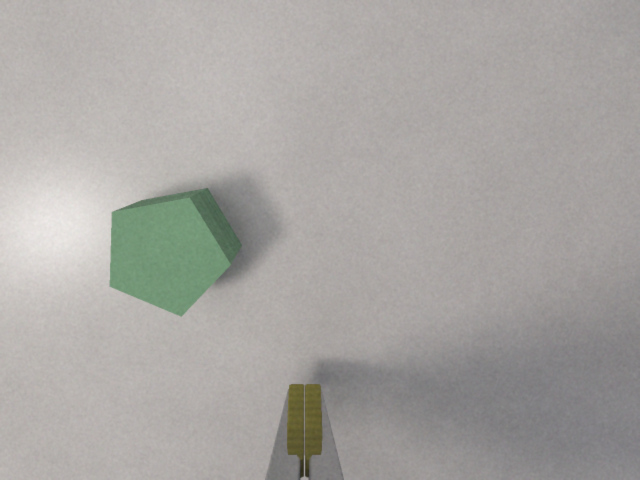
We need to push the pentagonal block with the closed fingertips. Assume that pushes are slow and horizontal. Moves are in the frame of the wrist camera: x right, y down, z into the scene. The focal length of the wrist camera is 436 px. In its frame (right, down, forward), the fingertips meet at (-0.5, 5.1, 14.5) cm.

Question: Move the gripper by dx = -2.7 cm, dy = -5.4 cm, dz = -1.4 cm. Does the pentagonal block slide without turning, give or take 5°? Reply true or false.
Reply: false
